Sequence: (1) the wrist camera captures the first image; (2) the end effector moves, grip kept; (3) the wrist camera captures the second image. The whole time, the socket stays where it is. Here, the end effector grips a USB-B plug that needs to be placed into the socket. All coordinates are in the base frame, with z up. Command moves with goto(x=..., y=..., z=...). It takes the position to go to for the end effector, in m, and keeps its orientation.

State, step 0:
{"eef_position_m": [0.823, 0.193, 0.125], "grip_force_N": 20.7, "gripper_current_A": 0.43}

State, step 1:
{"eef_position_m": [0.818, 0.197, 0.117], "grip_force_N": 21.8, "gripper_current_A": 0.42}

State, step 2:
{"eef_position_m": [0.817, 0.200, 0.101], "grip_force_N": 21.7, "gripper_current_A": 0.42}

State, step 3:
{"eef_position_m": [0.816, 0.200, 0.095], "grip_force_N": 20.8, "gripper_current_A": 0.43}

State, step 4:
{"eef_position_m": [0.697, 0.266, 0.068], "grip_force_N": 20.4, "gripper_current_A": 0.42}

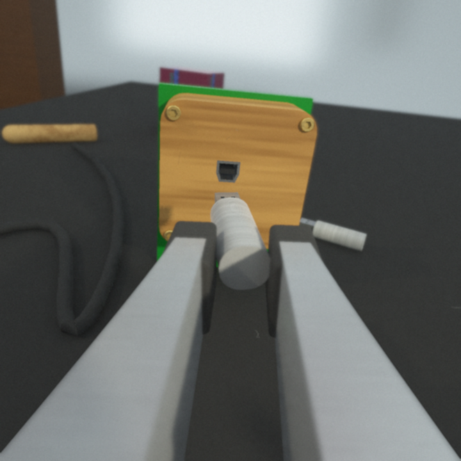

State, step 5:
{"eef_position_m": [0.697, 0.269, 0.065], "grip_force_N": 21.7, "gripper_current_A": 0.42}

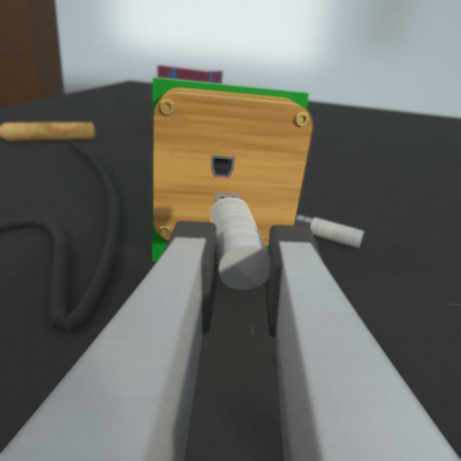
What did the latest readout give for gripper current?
0.42 A
